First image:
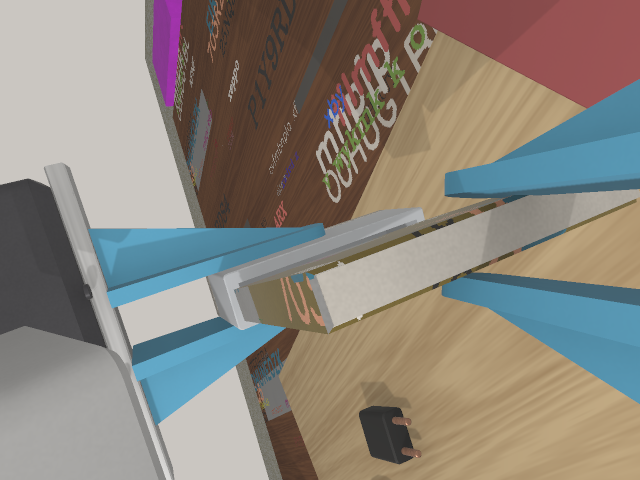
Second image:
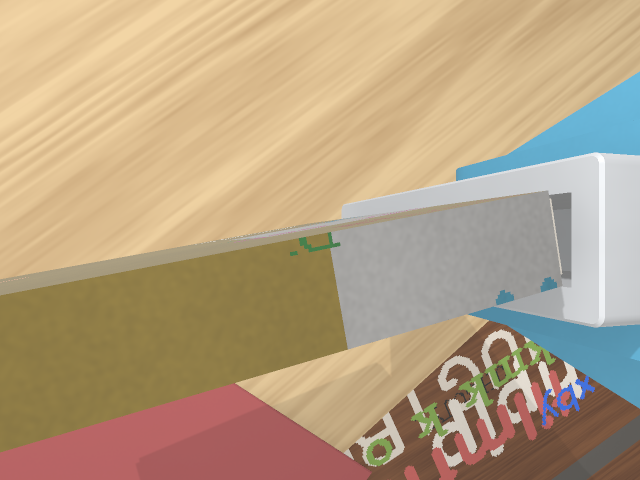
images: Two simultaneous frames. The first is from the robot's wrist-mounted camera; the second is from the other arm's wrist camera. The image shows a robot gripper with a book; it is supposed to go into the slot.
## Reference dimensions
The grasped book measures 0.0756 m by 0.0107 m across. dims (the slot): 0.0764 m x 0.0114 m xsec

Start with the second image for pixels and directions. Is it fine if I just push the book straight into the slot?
No. Tilt the book's back end 10 degrees toward the top of the picture and 5 degrees away from the viewer, pivoting on its leading end. Move the book 3.5 mm away from the viewer. Then slide it straight in.

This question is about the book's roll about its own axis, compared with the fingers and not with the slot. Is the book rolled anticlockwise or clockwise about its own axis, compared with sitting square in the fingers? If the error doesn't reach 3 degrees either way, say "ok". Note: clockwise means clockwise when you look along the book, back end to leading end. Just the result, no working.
anticlockwise

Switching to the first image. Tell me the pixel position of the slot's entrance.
(339, 263)

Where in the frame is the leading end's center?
(340, 266)

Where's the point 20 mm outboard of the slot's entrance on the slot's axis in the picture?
(368, 266)

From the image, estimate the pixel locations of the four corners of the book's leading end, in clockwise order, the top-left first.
(235, 292), (422, 223), (430, 245), (244, 317)

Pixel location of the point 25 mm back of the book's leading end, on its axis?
(369, 260)

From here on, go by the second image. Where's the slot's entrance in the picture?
(415, 239)

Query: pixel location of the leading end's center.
(390, 241)

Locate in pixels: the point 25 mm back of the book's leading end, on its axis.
(260, 268)

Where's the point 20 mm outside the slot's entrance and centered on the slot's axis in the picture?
(317, 239)

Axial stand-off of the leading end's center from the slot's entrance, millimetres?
6.9 mm

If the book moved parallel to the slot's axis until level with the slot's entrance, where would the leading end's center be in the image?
(424, 241)

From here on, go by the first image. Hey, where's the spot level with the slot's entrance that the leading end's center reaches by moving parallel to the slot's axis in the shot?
(331, 265)

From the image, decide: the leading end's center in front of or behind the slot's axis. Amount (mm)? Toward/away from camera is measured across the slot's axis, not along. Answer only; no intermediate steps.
3.3 mm in front

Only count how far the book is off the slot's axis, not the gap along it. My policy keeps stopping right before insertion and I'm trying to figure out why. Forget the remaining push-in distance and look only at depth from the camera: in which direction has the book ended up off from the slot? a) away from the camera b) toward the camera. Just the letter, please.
b
